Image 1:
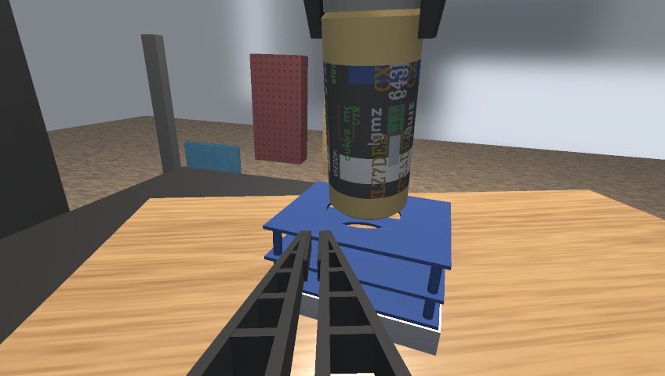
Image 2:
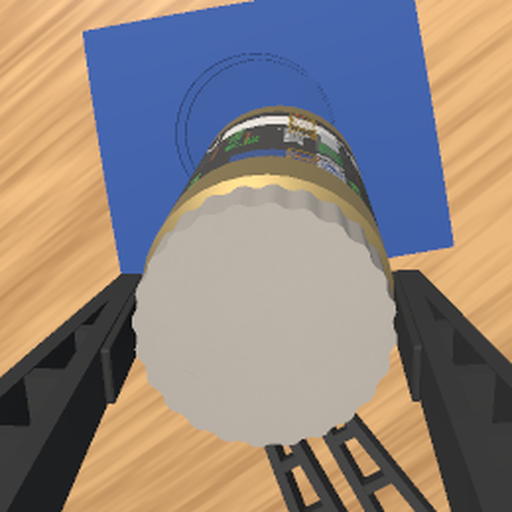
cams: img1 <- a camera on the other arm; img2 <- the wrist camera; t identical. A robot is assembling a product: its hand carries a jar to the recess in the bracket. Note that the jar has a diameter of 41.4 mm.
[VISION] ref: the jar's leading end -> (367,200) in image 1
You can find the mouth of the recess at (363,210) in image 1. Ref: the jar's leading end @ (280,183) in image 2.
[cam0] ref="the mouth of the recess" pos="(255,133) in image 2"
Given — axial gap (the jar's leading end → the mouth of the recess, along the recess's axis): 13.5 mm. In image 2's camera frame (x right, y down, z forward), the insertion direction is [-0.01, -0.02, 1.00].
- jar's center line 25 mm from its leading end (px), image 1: (368,157)
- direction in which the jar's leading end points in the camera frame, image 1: [0.03, 0.87, 0.49]
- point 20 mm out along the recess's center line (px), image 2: (250,132)
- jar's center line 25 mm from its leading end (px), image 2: (277,206)
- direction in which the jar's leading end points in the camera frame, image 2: [-0.02, -0.19, 0.98]
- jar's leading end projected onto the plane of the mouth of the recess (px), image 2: (281,180)
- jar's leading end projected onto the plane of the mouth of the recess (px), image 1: (365,222)
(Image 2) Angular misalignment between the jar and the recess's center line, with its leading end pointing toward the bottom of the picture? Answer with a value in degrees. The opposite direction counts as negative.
-10
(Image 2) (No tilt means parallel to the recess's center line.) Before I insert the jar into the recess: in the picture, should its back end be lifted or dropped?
Lifted
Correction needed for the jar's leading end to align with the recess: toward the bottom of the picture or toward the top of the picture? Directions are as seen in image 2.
up
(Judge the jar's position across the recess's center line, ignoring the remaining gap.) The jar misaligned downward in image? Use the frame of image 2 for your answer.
Yes
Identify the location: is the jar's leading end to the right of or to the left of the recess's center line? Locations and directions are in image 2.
right
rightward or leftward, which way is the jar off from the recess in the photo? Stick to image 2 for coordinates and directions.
rightward
